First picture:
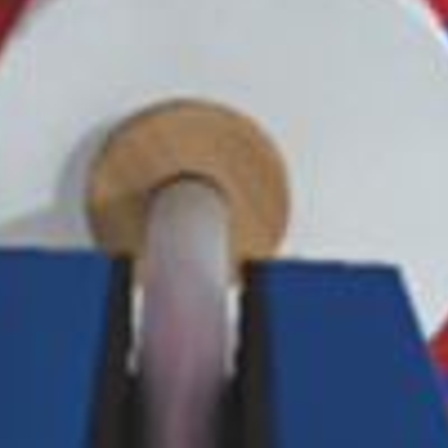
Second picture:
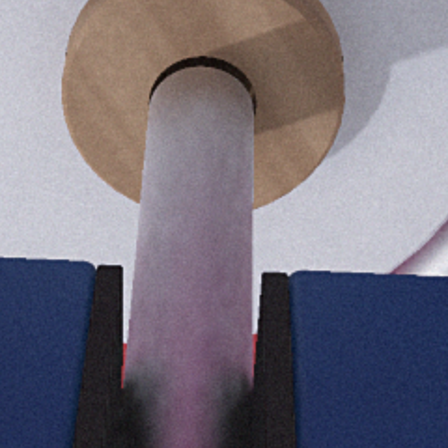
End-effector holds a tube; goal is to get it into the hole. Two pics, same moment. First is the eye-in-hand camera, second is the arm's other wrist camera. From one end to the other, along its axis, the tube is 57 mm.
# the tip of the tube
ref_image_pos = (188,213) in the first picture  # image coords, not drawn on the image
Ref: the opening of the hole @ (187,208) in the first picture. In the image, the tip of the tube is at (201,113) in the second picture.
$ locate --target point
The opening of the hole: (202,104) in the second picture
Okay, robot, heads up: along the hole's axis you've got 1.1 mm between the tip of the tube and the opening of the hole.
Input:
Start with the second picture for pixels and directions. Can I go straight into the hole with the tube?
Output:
Yes. It's lined up and straight, so slide it straight in.
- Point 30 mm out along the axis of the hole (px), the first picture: (179,386)
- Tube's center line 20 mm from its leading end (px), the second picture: (192,296)
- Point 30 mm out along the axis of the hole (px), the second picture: (190,397)
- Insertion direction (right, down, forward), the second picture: [0.04, -0.71, 0.70]
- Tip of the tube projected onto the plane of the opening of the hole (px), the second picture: (201,104)
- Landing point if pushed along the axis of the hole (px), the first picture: (188,208)
